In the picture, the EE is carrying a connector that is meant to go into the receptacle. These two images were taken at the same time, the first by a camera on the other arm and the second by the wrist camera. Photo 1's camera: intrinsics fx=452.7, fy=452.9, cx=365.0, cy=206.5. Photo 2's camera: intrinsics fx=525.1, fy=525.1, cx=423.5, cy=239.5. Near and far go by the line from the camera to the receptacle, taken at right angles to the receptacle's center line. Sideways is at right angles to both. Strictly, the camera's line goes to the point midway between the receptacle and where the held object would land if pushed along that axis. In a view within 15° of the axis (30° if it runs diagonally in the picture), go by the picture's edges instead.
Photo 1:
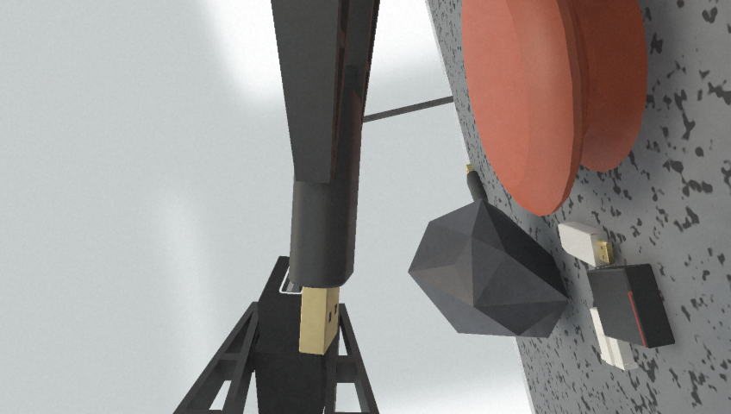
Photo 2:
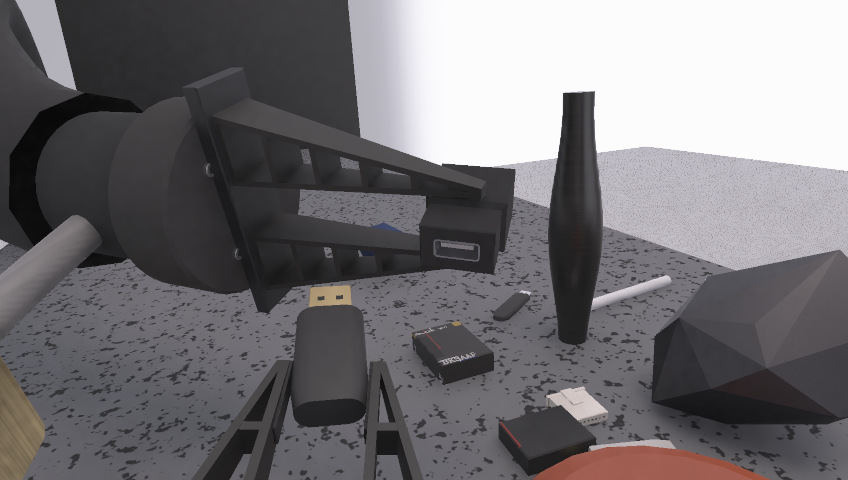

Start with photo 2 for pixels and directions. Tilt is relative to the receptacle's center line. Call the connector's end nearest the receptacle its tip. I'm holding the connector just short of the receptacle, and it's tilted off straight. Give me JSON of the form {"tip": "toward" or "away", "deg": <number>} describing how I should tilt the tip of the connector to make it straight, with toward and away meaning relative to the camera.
{"tip": "toward", "deg": 10}

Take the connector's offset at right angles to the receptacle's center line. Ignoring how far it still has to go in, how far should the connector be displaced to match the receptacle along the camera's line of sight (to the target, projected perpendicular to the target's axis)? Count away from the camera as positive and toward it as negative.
-26.0 mm

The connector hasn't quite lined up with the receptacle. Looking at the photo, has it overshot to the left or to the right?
It has overshot to the left.

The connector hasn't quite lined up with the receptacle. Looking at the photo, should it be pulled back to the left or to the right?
It should be pulled back to the right.

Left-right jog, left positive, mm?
-27.8 mm

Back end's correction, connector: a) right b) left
b

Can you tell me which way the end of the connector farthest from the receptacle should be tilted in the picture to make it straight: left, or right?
Left

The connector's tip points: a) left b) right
a

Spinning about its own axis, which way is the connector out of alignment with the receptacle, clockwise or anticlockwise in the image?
It's out clockwise.

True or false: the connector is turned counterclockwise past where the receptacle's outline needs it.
False
